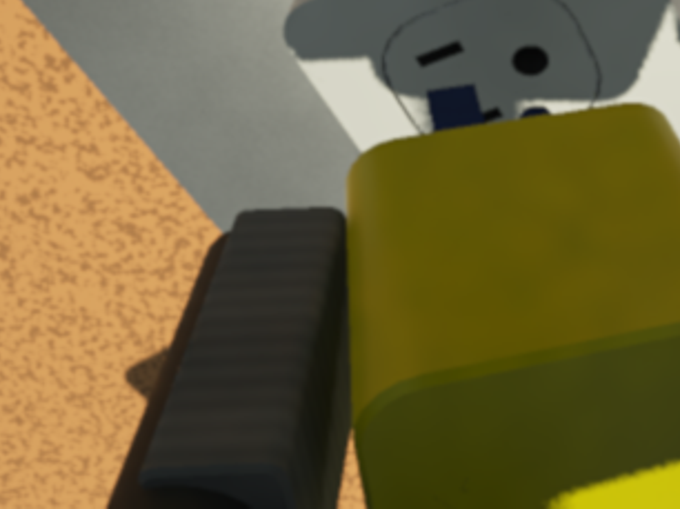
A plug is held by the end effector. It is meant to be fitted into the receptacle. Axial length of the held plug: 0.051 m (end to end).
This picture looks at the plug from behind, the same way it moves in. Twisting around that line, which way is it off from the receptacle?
Clockwise.

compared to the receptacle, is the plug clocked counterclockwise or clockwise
clockwise

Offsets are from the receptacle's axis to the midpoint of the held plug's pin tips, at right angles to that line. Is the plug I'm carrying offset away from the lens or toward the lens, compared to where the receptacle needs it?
It's offset away from the lens.

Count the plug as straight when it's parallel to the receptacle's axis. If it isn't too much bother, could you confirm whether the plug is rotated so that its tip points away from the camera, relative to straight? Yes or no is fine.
Yes

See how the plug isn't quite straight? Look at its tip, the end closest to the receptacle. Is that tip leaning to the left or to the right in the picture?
Left

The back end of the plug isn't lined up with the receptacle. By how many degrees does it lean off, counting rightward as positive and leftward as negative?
+11°

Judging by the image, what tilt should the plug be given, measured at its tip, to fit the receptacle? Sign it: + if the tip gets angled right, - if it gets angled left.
11°
